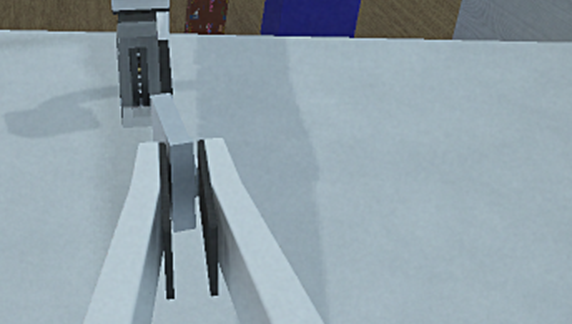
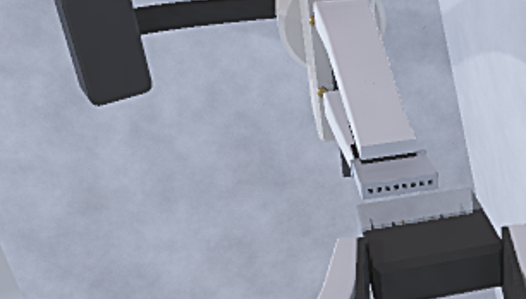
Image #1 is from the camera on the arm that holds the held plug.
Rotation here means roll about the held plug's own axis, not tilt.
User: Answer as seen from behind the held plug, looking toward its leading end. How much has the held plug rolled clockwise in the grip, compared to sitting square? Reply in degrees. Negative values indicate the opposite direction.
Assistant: 0

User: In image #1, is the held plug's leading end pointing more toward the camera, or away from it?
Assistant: away

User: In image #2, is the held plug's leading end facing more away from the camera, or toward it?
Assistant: toward
